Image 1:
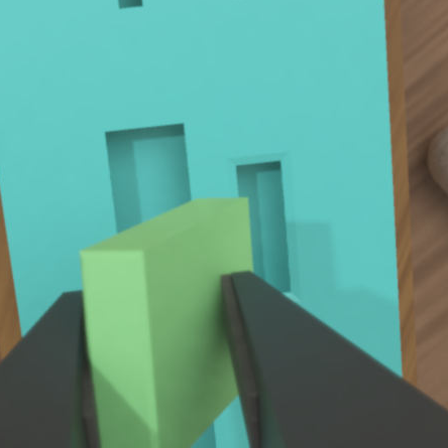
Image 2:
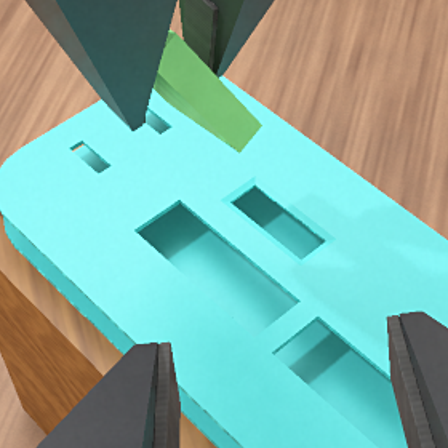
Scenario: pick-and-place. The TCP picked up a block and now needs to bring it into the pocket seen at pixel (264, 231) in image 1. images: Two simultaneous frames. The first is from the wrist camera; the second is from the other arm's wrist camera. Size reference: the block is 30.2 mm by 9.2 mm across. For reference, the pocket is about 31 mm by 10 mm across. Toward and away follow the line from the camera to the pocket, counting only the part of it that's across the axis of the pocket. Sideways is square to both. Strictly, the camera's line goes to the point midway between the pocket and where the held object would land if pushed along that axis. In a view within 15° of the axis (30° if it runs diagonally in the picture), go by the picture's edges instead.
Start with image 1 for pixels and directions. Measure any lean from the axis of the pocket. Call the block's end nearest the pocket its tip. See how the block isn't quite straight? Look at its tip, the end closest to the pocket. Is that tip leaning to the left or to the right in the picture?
Right
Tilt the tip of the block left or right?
Left
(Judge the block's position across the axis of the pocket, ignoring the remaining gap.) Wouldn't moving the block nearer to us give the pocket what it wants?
No
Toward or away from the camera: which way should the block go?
Away from the camera
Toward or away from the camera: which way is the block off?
Toward the camera
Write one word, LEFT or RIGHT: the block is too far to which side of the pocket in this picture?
LEFT
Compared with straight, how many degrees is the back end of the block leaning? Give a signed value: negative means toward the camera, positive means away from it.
-15°
